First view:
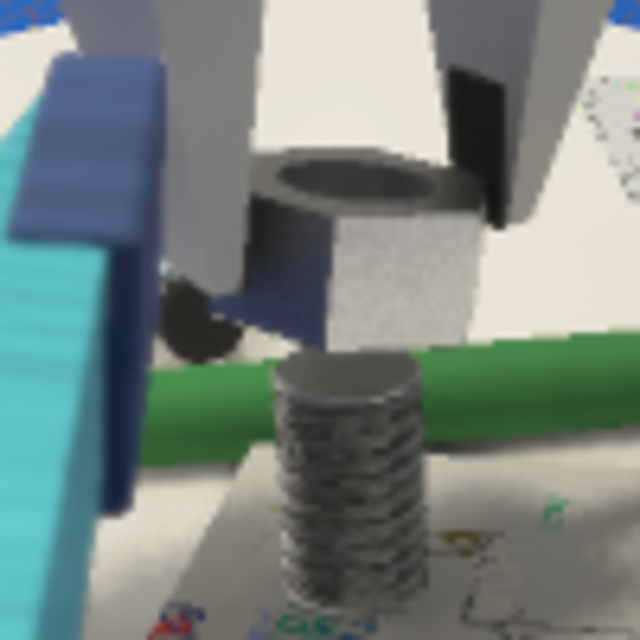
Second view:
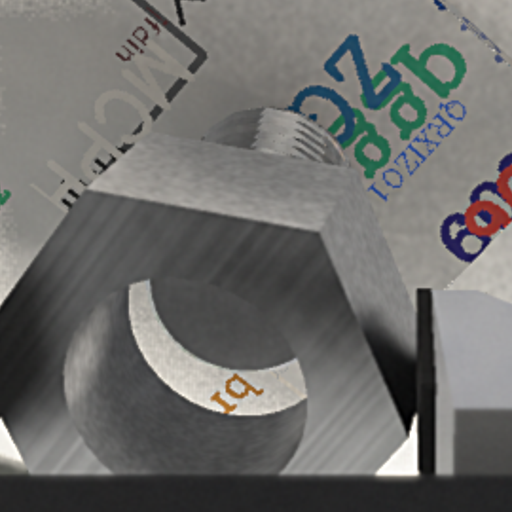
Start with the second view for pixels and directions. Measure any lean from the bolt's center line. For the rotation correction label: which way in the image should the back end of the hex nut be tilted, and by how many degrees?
Right, 8°
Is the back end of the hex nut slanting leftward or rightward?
It slants leftward.
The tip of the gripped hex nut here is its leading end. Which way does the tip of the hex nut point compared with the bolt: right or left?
Right
